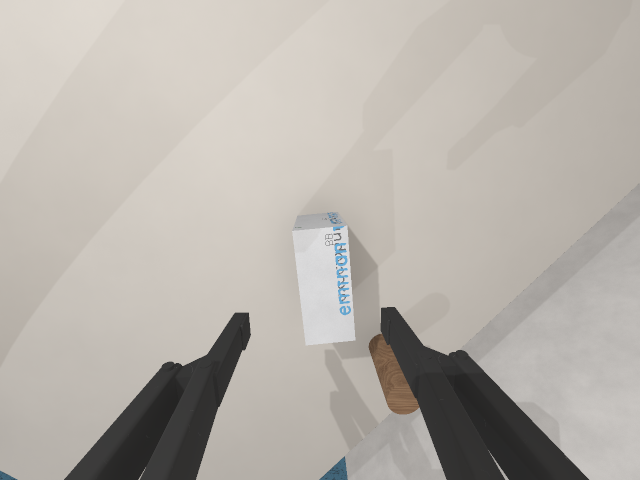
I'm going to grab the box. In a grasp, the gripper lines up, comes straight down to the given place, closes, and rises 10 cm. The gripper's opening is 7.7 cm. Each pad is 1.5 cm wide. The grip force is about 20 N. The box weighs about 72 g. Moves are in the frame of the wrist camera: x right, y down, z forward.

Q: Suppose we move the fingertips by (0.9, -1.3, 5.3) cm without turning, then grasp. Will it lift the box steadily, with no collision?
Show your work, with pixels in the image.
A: Open fingertips: (278, 286) and (376, 283)
Their height above the table: 7.1 cm
Way in: clear.
The fingers overlap it by 0.6 cm from their tips.
Width at the pads: 4.0 cm
Once gripped, the pads press on it head-on.
Weight: about 72 g
Center of mass: (323, 271), 0.1 cm horizontally from the middle of where it's gripped
The pads can hold that.
Answer: Yes
